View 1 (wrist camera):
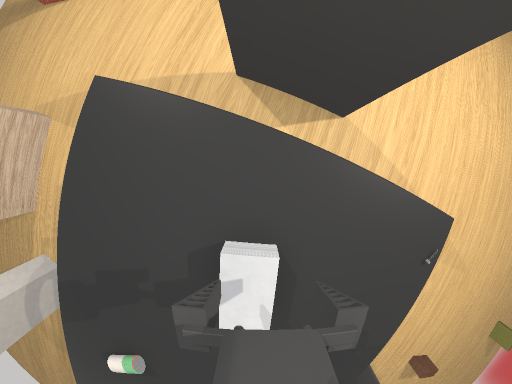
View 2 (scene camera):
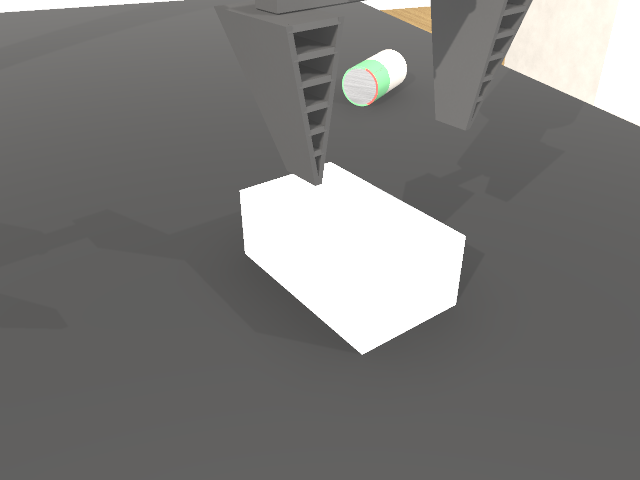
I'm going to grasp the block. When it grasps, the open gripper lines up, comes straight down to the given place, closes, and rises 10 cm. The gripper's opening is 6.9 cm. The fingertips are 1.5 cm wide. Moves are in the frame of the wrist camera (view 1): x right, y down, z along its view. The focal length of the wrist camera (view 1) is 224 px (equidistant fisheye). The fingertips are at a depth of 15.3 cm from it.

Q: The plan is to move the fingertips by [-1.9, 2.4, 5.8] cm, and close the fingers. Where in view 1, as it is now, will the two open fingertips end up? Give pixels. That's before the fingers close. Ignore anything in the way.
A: [211, 285] and [279, 287]

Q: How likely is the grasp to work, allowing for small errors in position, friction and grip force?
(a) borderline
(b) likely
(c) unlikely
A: b

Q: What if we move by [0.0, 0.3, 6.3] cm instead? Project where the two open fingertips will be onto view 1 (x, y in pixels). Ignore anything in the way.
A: [230, 265] and [298, 266]

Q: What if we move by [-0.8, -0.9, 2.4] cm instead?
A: [215, 265] and [297, 268]

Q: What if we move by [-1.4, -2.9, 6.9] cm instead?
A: [216, 233] and [284, 235]

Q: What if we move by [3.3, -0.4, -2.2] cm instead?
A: [267, 296] and [366, 291]

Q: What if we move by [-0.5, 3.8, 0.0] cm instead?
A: [217, 328] and [303, 330]

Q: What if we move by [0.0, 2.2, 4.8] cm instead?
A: [229, 288] and [300, 289]

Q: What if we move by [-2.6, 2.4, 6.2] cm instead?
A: [206, 283] and [272, 286]

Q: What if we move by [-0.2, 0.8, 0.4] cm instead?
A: [219, 294] and [308, 295]
